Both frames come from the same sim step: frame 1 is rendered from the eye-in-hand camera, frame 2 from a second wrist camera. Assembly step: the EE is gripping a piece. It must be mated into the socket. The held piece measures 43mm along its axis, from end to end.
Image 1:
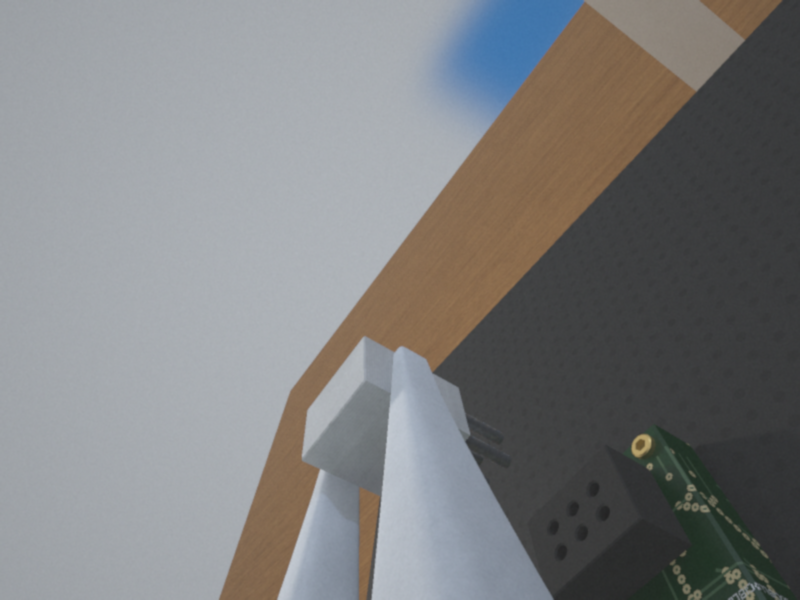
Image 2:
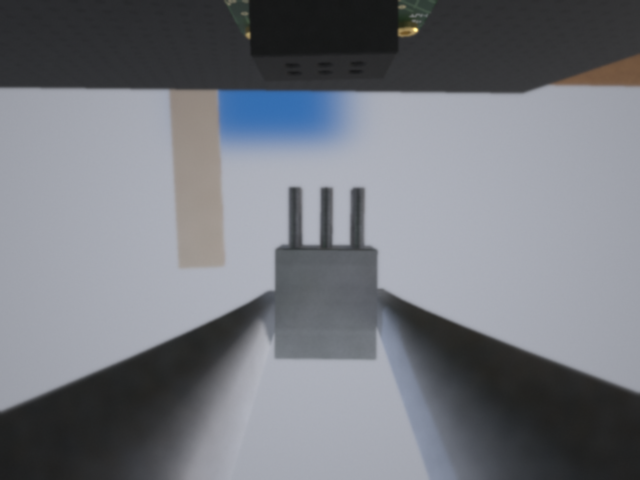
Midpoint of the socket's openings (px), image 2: [324, 69]
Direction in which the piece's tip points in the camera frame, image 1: [0.82, 0.48, 0.31]
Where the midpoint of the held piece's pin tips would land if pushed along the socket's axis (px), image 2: [324, 69]
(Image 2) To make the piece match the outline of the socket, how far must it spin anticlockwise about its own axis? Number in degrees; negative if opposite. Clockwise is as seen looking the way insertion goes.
0
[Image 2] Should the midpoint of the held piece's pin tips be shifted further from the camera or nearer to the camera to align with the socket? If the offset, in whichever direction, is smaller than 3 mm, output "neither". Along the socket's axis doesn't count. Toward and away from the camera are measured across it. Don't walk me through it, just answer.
neither
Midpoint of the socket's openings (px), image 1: [576, 520]
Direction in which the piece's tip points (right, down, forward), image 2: [0.01, -1.00, -0.05]
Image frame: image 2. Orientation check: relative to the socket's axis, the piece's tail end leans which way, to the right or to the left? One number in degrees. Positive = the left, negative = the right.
2
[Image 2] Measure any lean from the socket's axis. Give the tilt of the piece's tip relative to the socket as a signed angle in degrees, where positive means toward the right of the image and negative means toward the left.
+2°
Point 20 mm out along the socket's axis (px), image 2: [325, 149]
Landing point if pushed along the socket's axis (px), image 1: [576, 520]
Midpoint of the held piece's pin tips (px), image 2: [326, 188]
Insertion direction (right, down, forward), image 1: [0.84, 0.49, 0.25]
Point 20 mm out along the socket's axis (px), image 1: [515, 488]
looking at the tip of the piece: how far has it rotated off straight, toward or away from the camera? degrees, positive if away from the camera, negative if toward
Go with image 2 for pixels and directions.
+3°
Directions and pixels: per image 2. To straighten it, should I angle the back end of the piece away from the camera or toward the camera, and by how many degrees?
Away from the camera, 3 degrees
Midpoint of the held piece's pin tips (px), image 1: [482, 471]
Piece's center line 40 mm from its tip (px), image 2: [325, 341]
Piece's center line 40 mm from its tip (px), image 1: [342, 401]
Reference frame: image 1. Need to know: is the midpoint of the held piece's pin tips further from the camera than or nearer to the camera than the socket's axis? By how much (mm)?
0 mm
